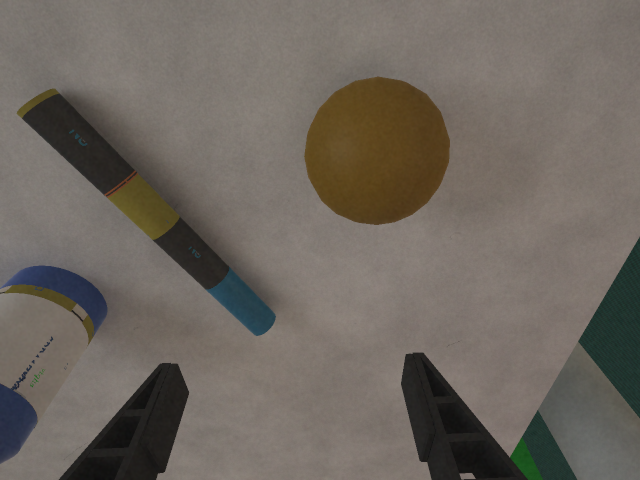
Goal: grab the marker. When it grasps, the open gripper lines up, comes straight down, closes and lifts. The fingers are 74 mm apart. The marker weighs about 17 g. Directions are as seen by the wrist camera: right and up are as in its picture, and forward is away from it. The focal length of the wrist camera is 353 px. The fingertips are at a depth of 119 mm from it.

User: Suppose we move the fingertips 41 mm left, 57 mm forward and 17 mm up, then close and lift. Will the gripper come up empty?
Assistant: Yes.

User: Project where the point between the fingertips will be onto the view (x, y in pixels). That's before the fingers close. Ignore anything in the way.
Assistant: (219, 296)

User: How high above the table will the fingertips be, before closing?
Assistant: 15 mm
